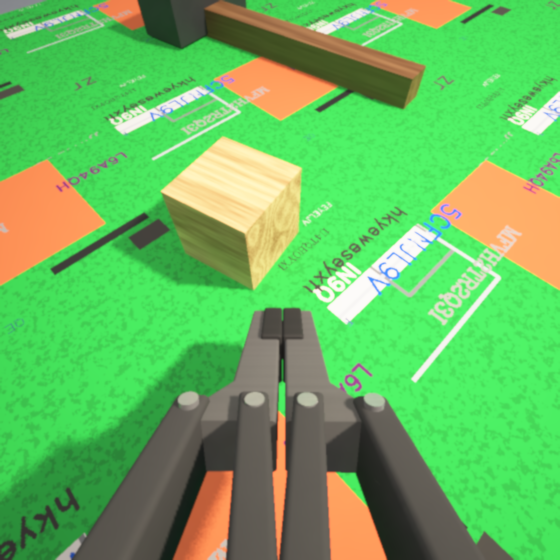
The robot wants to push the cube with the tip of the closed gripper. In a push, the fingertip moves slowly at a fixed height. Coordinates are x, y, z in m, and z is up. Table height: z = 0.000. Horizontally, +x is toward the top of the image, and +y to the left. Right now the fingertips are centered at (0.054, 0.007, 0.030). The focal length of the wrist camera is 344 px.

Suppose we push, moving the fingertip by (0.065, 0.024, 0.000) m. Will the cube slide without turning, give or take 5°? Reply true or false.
false
